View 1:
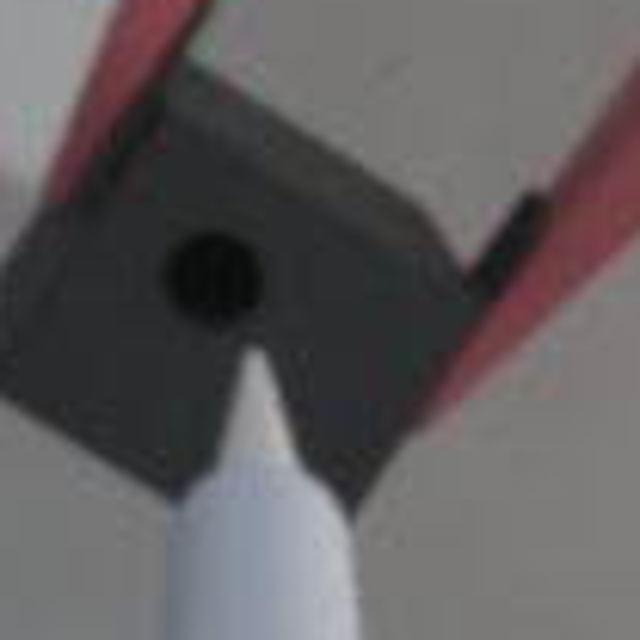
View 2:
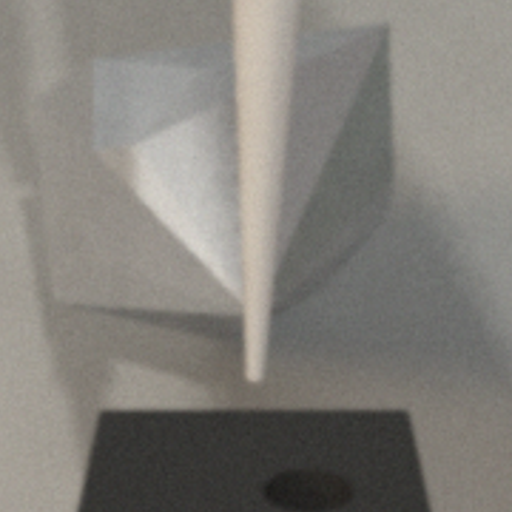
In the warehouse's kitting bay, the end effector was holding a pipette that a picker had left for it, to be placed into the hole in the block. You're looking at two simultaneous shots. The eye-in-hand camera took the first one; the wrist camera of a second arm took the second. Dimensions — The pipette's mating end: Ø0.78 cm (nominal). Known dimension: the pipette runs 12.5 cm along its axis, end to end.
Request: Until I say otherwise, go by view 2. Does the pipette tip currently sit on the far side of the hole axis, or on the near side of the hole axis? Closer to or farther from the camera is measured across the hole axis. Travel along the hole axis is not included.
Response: far side

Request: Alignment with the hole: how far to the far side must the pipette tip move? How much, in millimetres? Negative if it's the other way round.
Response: -2.2

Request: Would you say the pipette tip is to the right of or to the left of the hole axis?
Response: left

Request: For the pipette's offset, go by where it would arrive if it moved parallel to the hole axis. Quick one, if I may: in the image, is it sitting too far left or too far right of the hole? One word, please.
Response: left

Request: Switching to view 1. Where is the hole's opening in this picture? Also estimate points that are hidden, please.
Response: [213, 280]

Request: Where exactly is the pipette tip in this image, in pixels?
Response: [254, 360]

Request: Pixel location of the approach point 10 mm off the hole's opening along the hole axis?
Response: [218, 303]

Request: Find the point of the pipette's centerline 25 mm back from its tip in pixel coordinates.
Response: [256, 441]

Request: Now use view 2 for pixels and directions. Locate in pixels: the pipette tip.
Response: [255, 378]

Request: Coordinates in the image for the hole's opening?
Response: [308, 490]

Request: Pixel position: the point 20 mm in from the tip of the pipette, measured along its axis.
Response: [261, 163]

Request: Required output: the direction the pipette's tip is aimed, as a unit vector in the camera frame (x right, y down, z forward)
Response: [-0.03, 0.96, 0.29]

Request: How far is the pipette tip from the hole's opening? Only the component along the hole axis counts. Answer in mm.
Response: 10.2 mm

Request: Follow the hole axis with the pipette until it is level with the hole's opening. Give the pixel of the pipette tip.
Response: [255, 478]

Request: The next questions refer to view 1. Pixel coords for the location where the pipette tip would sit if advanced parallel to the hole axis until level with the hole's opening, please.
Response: [247, 334]

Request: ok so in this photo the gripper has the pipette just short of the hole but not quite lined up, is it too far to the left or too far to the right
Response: too far to the right

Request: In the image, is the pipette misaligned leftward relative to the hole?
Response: No
